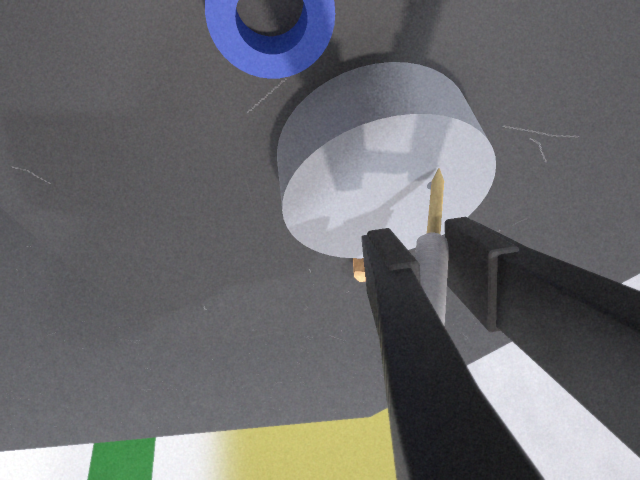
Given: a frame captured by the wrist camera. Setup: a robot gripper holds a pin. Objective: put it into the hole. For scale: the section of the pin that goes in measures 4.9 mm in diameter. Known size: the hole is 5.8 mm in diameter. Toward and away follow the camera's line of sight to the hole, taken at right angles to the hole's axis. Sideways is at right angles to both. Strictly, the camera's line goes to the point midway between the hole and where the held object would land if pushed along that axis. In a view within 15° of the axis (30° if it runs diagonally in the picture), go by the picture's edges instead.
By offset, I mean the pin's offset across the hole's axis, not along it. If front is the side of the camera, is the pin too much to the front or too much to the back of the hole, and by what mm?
Too much to the front, 10.2 mm.
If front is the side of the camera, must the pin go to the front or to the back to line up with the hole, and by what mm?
To the back, 10.2 mm.
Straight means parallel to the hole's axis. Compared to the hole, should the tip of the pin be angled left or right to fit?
Left.
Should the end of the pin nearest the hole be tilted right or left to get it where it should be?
left
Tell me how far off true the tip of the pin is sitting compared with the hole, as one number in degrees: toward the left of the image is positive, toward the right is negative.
-19°
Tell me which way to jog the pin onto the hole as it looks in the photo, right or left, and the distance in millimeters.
Left, 4.5 millimeters
